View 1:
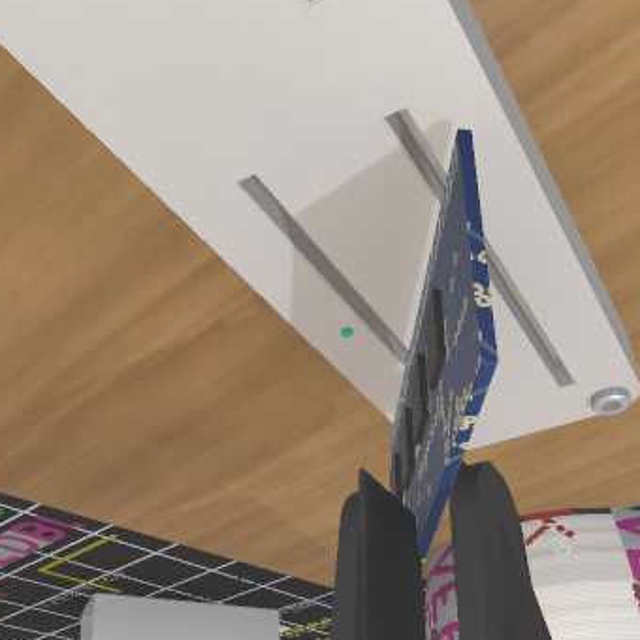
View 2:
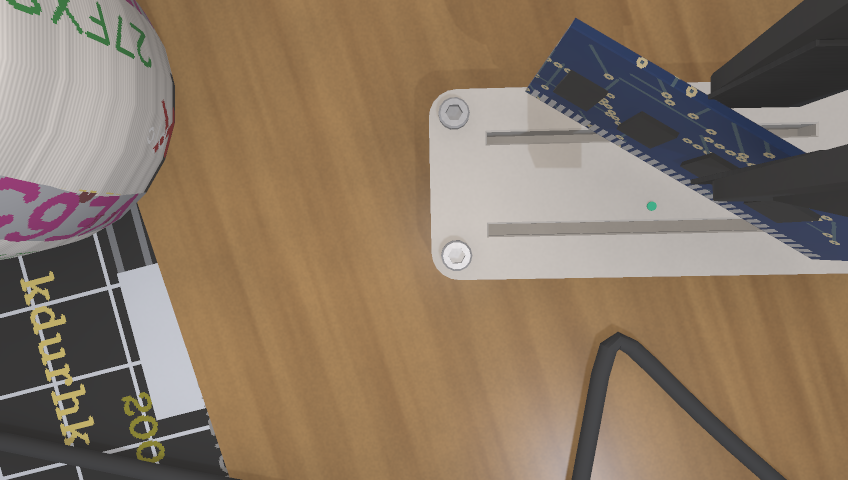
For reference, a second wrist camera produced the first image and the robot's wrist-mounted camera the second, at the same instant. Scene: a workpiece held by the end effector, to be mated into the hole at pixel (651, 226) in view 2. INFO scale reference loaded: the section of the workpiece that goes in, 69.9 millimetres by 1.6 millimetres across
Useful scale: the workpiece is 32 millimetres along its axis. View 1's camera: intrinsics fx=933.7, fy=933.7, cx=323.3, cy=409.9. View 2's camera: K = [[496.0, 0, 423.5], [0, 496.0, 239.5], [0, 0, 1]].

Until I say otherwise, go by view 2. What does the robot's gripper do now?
Swing the workpiece's back end 2 degrees closer to the camera, pivoting on its leading end. Twist it 31 degrees counterclockwise, as seen from its back end. Shift the workpiece 11 mm down in the image and 4 mm closer to the camera. Then push it straight in.
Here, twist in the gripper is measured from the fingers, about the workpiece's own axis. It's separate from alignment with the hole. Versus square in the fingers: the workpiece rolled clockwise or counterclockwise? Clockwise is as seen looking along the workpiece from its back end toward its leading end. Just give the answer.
clockwise
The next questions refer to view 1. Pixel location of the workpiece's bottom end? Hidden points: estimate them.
(422, 315)
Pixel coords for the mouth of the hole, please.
(498, 279)
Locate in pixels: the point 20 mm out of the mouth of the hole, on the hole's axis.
(519, 399)
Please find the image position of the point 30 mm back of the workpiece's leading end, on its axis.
(434, 504)
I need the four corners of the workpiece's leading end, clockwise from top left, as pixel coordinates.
(455, 137), (469, 137), (400, 431), (391, 430)
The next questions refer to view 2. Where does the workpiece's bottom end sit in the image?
(670, 172)
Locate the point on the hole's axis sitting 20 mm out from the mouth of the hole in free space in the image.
(699, 226)
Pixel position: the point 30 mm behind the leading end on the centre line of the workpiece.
(770, 144)
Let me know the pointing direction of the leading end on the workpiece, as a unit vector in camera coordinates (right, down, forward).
[-0.01, 0.00, 1.00]
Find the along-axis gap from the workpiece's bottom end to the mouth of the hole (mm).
4 mm
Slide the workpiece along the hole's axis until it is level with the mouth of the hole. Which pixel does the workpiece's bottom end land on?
(662, 174)
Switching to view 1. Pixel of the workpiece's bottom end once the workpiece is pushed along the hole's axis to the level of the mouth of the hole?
(419, 295)
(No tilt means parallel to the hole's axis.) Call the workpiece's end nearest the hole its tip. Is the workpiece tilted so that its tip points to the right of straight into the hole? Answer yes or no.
yes
